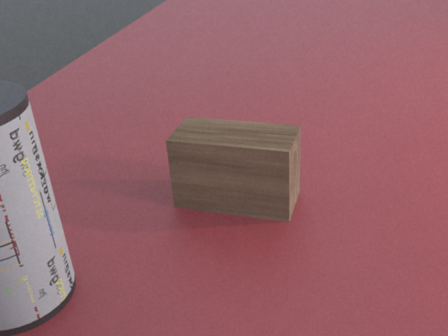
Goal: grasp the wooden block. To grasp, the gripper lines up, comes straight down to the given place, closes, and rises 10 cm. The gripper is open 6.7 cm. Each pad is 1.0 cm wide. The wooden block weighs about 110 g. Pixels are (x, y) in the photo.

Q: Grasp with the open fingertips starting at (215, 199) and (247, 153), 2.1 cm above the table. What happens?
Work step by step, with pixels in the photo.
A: Way in: clear.
The fingers overlap it by 3.4 cm from their tips.
Width at the pads: 4.2 cm
Once gripped, the pads press on it about 5° from head-on.
Weight: about 110 g
Center of mass: (235, 167), 0.3 cm horizontally from the middle of where it's gripped
The pads can hold that.
Answer: It's held firmly, and lifts cleanly.
